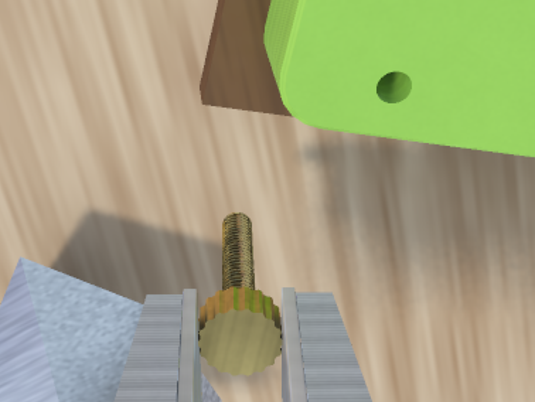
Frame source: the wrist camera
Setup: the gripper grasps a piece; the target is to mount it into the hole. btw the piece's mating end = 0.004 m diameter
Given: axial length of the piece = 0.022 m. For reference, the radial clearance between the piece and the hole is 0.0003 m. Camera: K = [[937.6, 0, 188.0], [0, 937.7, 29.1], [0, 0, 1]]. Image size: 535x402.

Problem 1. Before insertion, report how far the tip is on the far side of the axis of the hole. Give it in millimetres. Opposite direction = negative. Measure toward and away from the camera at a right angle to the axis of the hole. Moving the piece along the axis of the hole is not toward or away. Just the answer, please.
12
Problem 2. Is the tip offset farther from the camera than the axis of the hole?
Yes
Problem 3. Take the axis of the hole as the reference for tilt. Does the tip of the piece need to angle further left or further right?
Further left
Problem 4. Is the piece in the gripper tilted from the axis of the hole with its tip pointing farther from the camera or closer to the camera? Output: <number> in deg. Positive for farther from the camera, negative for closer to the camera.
2.6
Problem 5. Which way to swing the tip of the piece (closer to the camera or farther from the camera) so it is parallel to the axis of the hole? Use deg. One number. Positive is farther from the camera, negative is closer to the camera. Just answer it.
-2.6
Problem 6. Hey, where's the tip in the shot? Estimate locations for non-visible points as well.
(237, 223)
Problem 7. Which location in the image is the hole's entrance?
(394, 87)
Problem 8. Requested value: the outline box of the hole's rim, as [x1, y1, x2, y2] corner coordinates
[376, 71, 411, 103]
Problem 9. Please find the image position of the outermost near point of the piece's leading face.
(232, 211)
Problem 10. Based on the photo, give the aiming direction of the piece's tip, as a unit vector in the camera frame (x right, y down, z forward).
[0.03, -0.40, 0.91]
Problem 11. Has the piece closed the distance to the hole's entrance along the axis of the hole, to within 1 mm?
Yes
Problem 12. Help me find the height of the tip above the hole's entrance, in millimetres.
0
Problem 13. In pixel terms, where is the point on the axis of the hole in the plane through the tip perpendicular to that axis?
(394, 88)
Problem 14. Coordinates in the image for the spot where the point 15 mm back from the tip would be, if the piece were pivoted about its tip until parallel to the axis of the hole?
(251, 299)
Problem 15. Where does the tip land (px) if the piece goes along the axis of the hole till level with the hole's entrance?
(236, 222)
